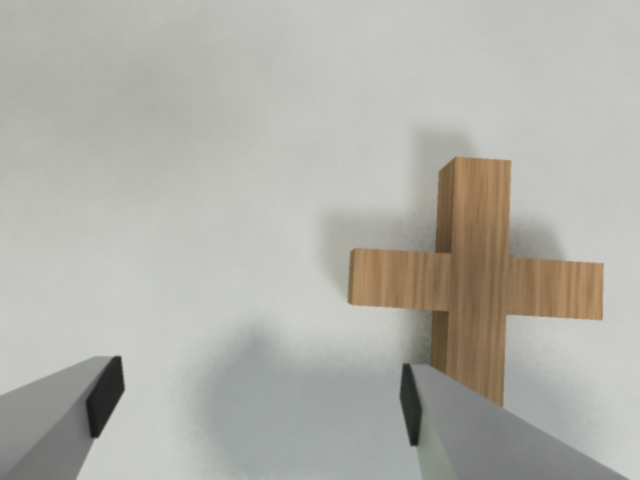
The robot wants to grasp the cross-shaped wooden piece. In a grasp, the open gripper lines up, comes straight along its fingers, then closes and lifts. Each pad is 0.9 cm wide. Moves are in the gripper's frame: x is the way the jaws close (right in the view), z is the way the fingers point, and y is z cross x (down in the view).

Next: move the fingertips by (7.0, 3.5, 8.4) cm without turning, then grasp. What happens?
It's held firmly, and lifts cleanly.

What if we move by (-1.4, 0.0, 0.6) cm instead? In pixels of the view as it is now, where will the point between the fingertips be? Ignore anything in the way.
(206, 357)

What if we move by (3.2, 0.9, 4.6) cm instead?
(384, 315)

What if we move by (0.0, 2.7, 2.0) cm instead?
(270, 415)

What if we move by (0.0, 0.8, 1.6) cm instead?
(269, 367)

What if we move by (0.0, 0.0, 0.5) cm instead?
(264, 363)

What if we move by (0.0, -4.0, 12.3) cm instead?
(291, 113)
